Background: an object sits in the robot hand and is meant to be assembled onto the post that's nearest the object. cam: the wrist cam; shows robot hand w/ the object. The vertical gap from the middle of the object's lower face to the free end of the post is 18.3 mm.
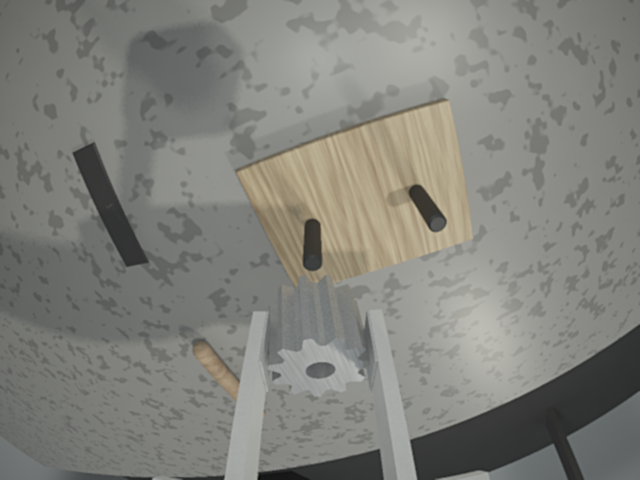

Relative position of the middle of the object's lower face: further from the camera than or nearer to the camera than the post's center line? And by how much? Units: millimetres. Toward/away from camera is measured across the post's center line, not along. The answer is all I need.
3.0 mm further
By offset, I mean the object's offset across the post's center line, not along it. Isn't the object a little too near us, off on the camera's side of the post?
No
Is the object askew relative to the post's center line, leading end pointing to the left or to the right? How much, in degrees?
4° left
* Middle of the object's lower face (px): (313, 307)
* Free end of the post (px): (312, 264)
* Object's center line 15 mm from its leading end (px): (317, 346)
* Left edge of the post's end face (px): (304, 264)
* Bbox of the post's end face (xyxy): [304, 258, 320, 270]
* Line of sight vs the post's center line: 36°
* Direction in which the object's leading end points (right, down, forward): [-0.09, -0.54, 0.84]
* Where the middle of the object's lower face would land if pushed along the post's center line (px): (313, 271)
